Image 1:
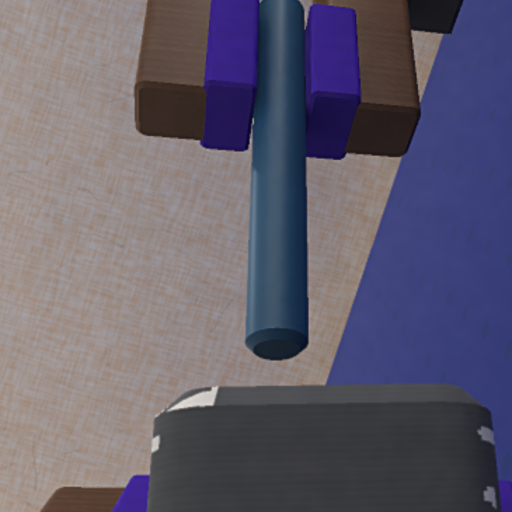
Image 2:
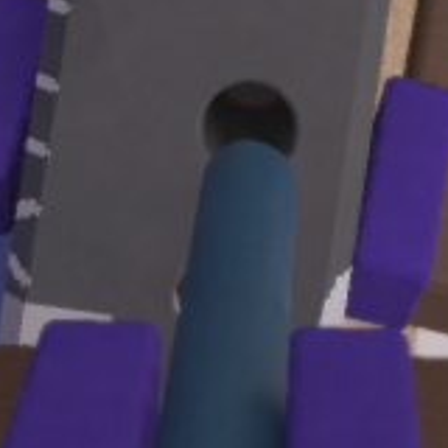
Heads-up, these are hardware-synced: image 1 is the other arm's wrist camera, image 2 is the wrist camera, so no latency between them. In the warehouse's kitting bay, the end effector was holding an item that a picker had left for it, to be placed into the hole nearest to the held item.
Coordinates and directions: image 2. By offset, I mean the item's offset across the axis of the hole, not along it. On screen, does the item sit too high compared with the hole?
No
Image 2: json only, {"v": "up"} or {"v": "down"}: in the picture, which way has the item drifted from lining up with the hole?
{"v": "down"}
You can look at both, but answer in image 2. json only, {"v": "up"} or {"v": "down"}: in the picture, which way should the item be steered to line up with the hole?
{"v": "up"}
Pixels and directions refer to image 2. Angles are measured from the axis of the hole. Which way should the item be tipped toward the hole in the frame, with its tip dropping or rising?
dropping
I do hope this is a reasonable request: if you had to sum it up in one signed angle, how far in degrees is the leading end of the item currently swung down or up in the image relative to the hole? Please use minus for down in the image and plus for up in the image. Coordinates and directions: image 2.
+8°
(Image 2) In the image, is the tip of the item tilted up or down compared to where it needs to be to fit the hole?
up
